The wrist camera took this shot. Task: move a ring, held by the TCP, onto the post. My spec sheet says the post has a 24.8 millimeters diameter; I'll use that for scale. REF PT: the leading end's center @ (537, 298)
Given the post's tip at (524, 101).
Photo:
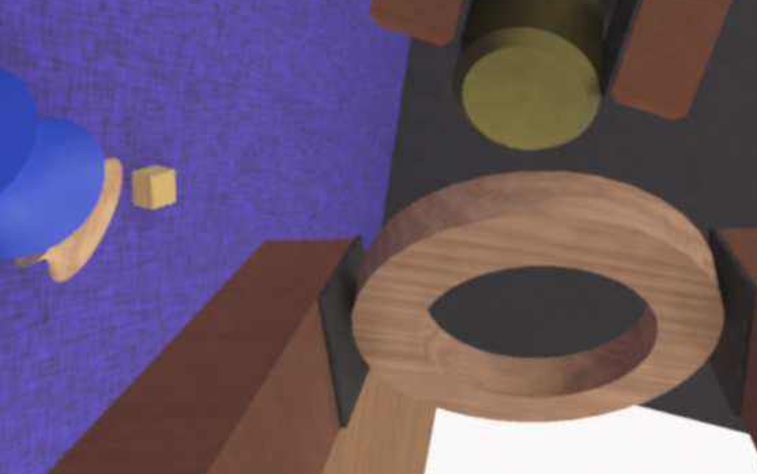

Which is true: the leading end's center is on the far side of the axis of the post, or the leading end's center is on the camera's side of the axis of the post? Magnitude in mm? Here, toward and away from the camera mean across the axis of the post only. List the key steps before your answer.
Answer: Leading end at (537, 298), post at (524, 101)
Gap along the axis ≈ 33.0 mm
Pushed straight on, it lands at (553, 147)
Its miss has a component of 41.8 px away from the camera
Scale that way ≈ 4.56 px/mm
Offset = 41.8 / 4.56 = 9.2 mm
So: 9.2 mm to the far side
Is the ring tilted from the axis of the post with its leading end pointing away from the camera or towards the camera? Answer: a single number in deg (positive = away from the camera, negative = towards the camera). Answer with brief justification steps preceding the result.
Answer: Leading end at (537, 298)
10 mm back along its center line: (539, 355)
If it were straight, that would be at (531, 355)
The difference has a component of 0.8 px towards the camera
At about 3.67 px/mm, that's 0.8 / 3.67 = 0.2 mm
Its back end leans asin(0.2 / 10) = 1° that way, so its leading end points away from the camera
So: 1
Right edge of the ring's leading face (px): (706, 305)
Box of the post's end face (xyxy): [462, 47, 586, 149]
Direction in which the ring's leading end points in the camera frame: [-0.03, -0.81, 0.59]
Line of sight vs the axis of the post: 39°
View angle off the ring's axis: 54°
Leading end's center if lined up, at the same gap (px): (502, 255)
